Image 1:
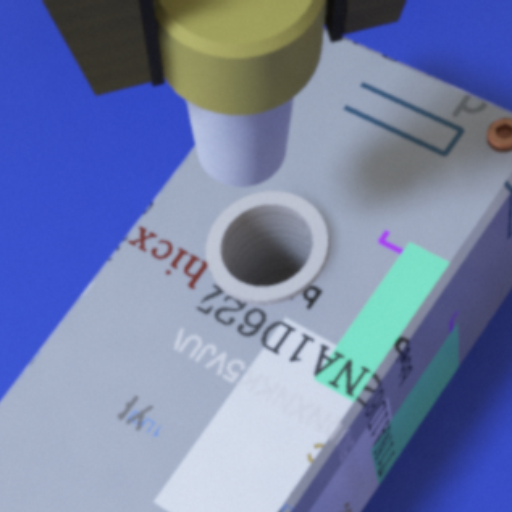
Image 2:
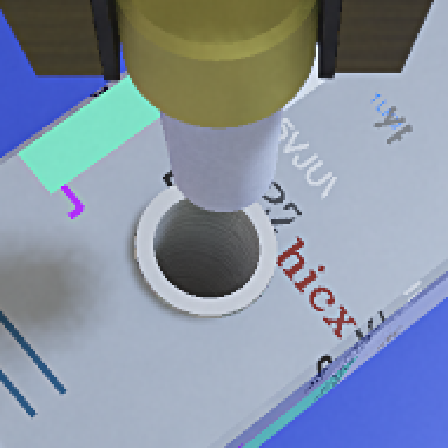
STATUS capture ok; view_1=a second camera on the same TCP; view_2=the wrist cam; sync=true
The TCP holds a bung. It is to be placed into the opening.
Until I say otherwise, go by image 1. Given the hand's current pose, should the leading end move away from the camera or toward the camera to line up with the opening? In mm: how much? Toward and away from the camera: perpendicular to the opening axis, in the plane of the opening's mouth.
0.0 mm
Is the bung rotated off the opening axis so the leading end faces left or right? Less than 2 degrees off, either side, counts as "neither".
left
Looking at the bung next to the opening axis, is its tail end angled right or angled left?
right
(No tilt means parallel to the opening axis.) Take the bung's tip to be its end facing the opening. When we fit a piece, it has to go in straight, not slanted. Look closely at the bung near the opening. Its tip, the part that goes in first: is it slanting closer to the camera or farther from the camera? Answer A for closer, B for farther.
B
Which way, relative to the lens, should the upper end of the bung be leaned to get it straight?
Away from the lens
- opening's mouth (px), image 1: (266, 244)
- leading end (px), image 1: (241, 146)
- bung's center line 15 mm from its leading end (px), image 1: (239, 80)
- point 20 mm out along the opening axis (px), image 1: (242, 170)
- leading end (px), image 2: (223, 165)
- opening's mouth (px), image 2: (207, 246)
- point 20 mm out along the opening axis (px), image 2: (225, 184)
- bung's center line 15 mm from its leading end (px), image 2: (220, 88)
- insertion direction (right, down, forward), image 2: [-0.15, 0.14, 0.98]
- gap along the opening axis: 25.1 mm
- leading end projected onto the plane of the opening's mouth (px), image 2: (200, 246)
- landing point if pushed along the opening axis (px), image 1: (271, 243)
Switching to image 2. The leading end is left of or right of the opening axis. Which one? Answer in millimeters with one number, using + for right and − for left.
-0.9
